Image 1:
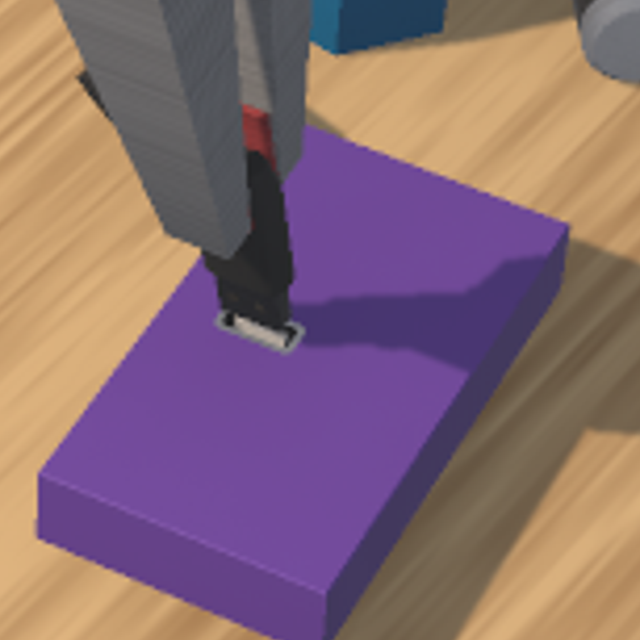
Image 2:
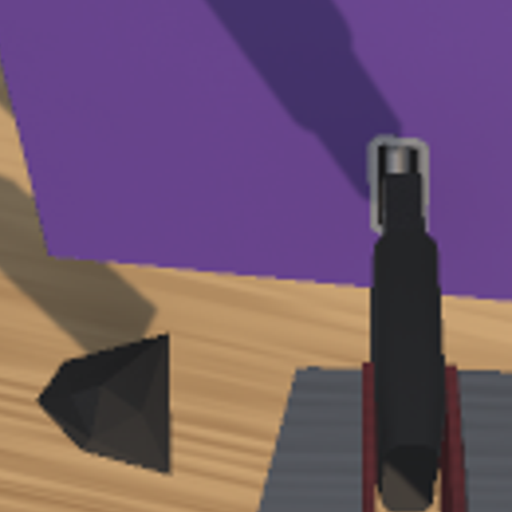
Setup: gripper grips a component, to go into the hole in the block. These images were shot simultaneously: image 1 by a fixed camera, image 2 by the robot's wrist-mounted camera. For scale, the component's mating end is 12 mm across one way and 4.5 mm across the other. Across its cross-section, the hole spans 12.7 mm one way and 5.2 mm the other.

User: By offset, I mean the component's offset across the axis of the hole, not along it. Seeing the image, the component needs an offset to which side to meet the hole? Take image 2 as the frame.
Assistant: The left
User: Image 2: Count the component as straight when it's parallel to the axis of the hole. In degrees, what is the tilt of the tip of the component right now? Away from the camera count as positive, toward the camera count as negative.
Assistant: -2.7°
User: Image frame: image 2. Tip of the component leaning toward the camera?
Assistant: Yes
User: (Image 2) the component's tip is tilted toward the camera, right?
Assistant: yes
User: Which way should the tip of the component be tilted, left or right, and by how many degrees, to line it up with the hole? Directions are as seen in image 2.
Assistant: Right, 10.5 degrees
